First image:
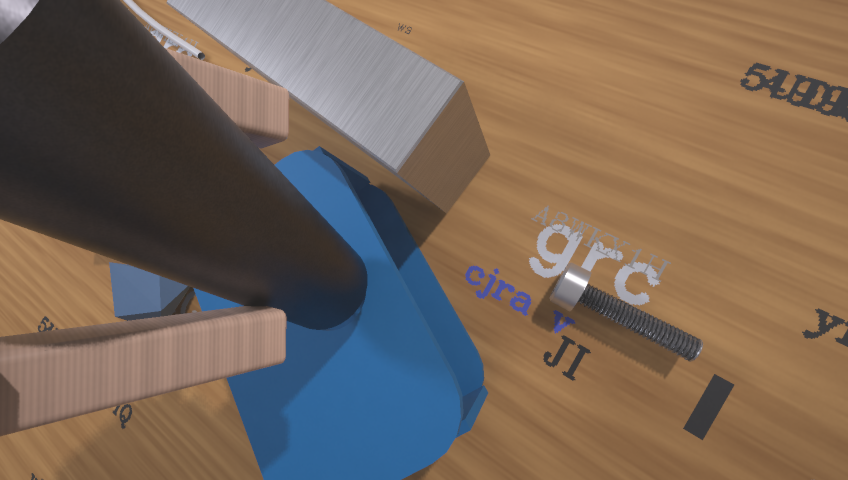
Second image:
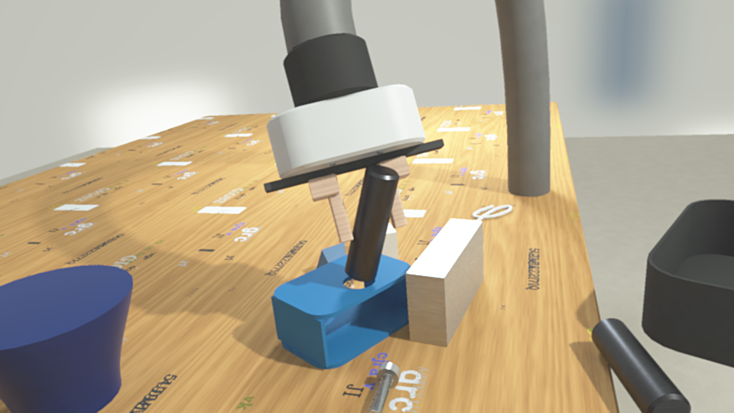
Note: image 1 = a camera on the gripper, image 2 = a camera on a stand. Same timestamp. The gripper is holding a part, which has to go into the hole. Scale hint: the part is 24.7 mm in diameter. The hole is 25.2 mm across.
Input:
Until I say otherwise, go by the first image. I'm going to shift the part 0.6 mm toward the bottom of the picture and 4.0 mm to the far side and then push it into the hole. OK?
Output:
Not yet. Swing the part's back end 15° toward the bottom of the picture and 8° to the far side, pivoting on its tip. Then make that move, and guide it straight in.
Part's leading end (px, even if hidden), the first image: (327, 286)
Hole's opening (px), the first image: (328, 288)
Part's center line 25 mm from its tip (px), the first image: (282, 256)
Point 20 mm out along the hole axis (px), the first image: (286, 288)
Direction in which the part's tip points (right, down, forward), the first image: [0.16, 0.38, 0.91]
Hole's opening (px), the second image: (359, 281)
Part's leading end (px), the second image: (360, 274)
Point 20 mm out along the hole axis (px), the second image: (356, 257)
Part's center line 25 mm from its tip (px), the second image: (366, 245)
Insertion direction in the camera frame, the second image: [0.08, 0.94, 0.32]
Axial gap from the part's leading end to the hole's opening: 7.3 mm
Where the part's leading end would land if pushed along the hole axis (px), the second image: (360, 283)
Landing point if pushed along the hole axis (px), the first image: (340, 286)
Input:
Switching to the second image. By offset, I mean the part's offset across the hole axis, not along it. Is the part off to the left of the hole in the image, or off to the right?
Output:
It's off to the right.
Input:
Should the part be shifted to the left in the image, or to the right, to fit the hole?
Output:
It should be shifted to the left.
